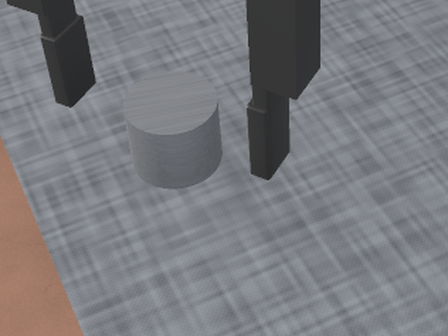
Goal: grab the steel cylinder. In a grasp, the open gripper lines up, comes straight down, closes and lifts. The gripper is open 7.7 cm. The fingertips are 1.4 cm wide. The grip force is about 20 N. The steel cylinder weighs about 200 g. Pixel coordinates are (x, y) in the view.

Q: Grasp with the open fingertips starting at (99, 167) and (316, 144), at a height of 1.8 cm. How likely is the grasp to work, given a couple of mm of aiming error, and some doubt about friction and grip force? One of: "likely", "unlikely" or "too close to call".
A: unlikely
